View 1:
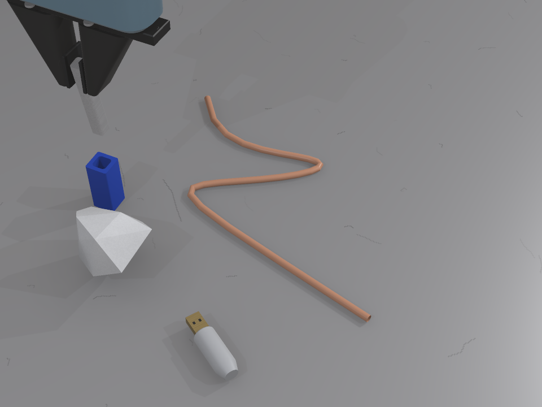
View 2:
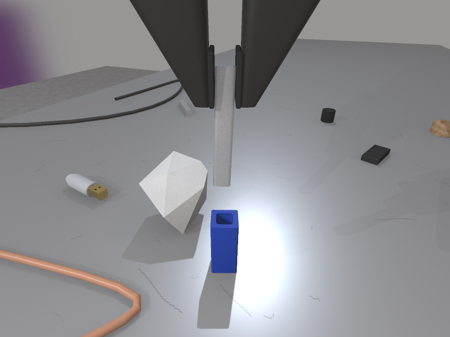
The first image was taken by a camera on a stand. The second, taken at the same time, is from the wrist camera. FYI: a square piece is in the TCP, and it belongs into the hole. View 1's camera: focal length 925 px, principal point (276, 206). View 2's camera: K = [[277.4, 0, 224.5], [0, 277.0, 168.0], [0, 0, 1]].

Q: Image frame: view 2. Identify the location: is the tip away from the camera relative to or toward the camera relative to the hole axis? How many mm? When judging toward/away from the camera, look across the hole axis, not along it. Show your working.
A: View 2: tip at (221, 182), hole at (224, 218)
View 1: tip at (101, 129), hole at (101, 162)
Let g be the gap along the axis, d the offset away from view 2's camera, and s the offset to the right in view 2
s ≈ -1.6 mm
In view 2 it looks 16.2 mm out along the axis: 0.76 g + 0.64 d = 16.2
In view 1 it looks 18.1 mm out along the axis: 0.73 g - 0.52 d + 0.44 s = 18.1
Solving: g = 23.7 mm, d = -2.9 mm
So: Toward, 2.9 mm
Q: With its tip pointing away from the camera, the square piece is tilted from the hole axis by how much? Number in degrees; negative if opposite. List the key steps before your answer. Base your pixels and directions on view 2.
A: If it were straight, the square piece would be seen about 57° from end-on
It's seen about 63° from end-on
Its back end leans 63 - 57 = 6° away from the camera, so its tip points toward the camera
So: -6
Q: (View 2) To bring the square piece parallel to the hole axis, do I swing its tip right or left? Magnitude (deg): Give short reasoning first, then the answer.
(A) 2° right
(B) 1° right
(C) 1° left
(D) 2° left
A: Tip at (221, 182)
50 mm back along its center line: (225, 67)
If it were straight, that would be at (221, 69)
The difference has a component of 3.6 px right
At about 2.64 px/mm, that's 3.6 / 2.64 = 1.4 mm
Its back end leans asin(1.4 / 50) = 2° that way, so its tip points left
So: A
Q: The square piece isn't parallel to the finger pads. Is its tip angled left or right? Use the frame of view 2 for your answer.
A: Left
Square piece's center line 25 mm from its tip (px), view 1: (90, 98)
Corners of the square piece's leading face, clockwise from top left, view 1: (98, 122), (110, 126), (103, 136), (91, 132)
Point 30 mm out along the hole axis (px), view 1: (94, 123)
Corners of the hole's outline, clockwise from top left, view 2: (216, 212), (233, 212), (233, 224), (215, 224)
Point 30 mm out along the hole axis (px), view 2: (225, 167)
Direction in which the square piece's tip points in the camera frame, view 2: [-0.04, 0.92, 0.40]
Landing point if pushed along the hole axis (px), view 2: (221, 222)
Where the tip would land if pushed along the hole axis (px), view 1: (106, 160)
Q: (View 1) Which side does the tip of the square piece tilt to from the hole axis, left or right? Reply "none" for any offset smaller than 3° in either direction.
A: Right
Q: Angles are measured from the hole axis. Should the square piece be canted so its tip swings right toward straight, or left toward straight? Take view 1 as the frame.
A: Left
